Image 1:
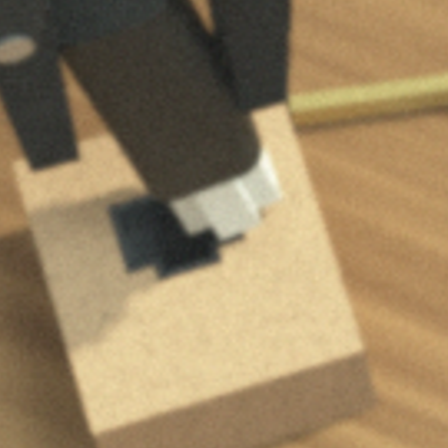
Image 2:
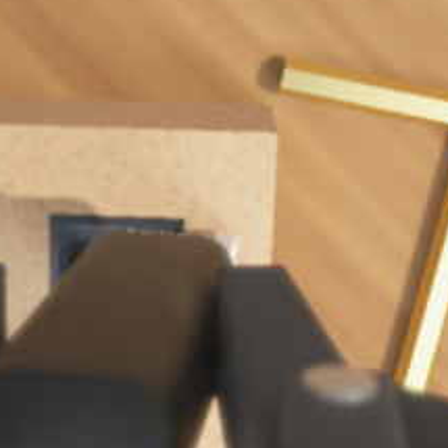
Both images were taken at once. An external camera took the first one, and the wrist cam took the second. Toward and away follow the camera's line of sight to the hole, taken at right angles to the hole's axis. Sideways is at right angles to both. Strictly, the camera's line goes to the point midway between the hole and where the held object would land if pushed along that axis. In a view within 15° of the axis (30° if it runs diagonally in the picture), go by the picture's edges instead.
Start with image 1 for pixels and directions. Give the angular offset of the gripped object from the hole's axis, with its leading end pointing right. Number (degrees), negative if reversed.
7
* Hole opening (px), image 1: (175, 222)
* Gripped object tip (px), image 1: (229, 194)
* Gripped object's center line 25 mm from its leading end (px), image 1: (173, 104)
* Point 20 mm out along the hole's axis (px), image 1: (150, 148)
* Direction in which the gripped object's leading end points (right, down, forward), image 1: [0.11, 0.43, 0.90]
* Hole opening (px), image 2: (116, 258)
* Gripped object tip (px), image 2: (180, 263)
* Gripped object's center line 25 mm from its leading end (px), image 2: (141, 332)
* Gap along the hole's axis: 2.2 mm
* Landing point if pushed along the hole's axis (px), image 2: (181, 257)
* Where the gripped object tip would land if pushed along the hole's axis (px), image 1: (231, 202)
